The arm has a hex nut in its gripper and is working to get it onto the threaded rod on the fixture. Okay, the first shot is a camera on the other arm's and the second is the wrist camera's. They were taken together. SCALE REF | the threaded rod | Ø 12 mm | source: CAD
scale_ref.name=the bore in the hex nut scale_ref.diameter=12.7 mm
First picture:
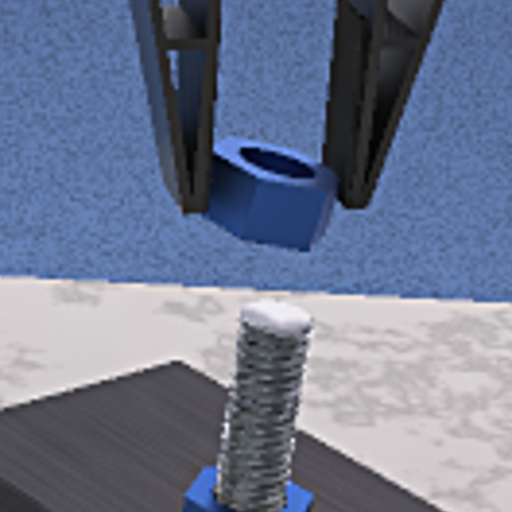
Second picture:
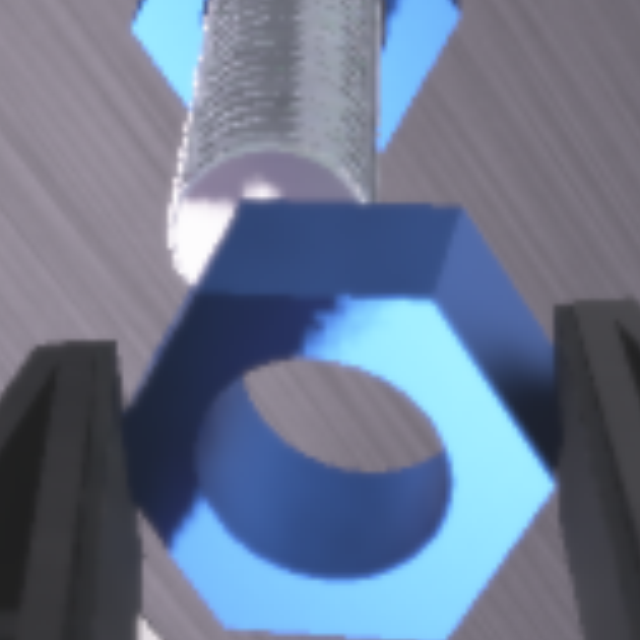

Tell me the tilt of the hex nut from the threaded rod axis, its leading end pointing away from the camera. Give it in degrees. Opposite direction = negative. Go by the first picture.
-3.4

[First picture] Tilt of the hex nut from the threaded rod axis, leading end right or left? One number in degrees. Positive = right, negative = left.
-8.3

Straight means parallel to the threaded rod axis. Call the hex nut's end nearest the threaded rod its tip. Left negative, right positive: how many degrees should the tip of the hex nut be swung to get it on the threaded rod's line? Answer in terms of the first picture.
8.3°

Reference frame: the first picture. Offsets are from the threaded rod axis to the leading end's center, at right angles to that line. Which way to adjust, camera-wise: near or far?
Far.

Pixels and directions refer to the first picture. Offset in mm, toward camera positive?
1.7 mm
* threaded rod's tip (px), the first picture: [277, 315]
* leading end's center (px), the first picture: [258, 224]
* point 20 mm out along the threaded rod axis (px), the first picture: [295, 197]
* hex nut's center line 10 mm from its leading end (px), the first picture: [276, 164]
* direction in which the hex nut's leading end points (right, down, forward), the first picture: [-0.28, 0.90, 0.35]
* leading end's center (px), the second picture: [360, 367]
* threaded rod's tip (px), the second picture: [271, 238]
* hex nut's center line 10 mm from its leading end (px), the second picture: [324, 470]
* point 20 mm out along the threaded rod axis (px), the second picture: [252, 417]
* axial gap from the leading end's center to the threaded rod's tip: 15.4 mm
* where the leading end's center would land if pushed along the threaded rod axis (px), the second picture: [365, 234]
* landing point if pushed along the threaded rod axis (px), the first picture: [245, 314]
